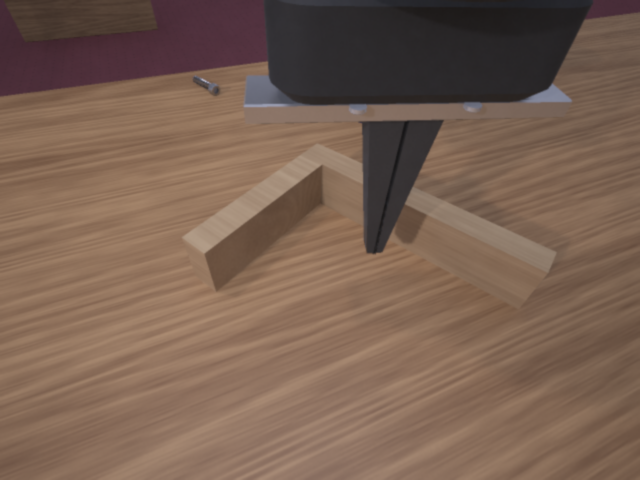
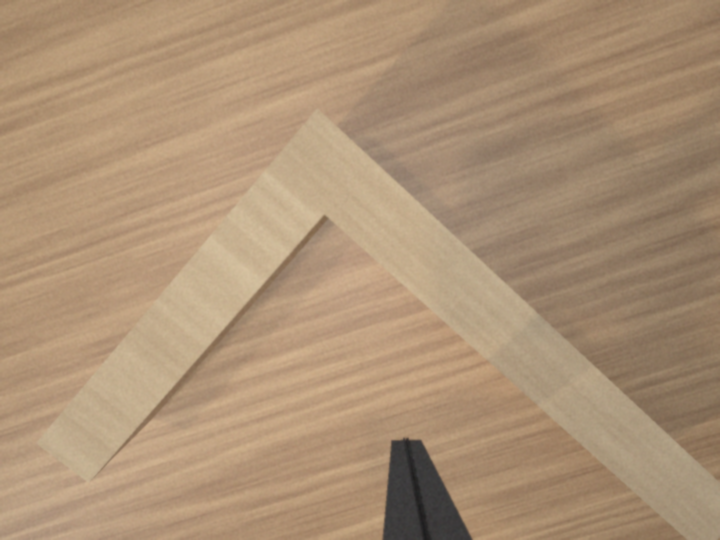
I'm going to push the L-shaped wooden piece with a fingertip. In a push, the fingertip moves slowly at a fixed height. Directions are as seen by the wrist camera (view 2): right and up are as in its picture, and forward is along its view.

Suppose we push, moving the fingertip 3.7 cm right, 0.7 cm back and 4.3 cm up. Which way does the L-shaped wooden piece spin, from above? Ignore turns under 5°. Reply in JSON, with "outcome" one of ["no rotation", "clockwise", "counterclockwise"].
{"outcome": "counterclockwise"}

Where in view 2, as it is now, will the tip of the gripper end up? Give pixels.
(574, 275)
